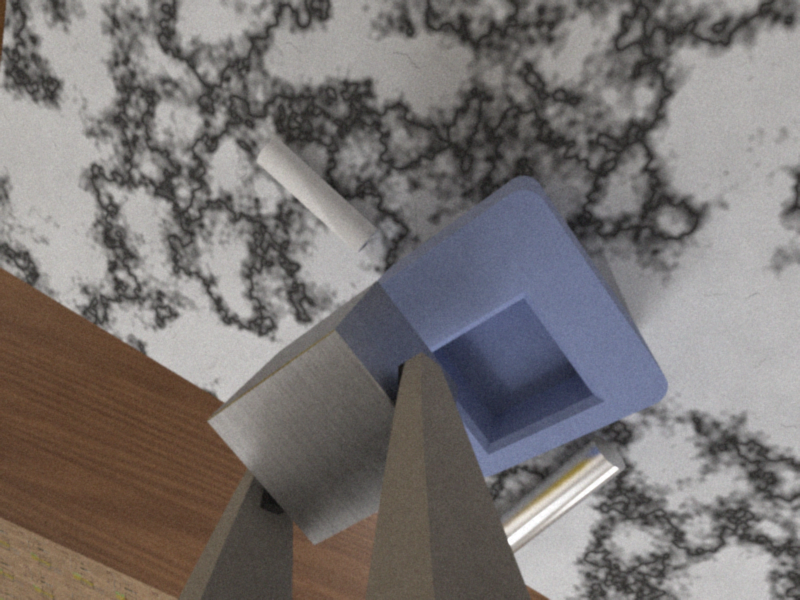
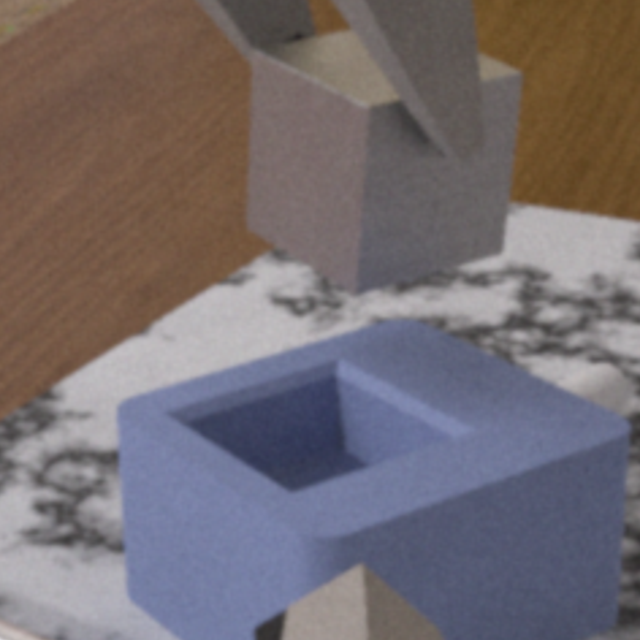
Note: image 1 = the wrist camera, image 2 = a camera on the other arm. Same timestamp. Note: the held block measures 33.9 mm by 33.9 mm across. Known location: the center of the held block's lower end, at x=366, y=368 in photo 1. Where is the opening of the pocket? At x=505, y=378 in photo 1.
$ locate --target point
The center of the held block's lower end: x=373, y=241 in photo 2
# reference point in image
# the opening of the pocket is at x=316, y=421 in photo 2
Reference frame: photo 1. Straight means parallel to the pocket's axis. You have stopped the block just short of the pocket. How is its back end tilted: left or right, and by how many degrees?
Right, 3°
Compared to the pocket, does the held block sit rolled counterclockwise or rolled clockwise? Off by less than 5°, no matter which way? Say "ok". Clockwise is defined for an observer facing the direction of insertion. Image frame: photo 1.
ok
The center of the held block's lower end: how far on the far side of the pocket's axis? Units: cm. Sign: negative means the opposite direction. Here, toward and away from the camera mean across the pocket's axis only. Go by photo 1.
-0.02
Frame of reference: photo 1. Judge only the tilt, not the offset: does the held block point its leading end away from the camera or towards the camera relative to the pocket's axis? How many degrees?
5° away
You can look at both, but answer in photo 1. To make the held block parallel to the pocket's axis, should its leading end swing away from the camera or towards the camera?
Towards
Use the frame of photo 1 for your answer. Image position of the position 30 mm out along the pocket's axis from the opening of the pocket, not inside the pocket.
x=501, y=442
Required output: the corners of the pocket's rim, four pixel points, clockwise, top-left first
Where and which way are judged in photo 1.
x=422, y=360, x=523, y=300, x=594, y=398, x=489, y=447
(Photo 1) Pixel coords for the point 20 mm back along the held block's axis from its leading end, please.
x=345, y=406
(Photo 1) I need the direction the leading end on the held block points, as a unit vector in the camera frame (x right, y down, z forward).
[0.17, -0.28, 0.94]
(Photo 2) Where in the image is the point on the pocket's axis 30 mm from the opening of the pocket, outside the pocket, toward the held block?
x=315, y=260
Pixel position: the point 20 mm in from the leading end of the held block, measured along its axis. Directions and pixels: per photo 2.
x=380, y=141
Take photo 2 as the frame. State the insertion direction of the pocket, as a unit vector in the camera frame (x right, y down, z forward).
[0.05, 0.90, 0.43]
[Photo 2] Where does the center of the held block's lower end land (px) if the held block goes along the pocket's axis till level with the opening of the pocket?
x=372, y=342
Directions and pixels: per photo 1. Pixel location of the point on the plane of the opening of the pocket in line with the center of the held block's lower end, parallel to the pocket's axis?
x=387, y=336
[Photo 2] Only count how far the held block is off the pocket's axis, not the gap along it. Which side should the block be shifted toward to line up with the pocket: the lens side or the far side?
the lens side
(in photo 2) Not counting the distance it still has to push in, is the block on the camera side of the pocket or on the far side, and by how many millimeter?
On the far side, 35.2 mm.
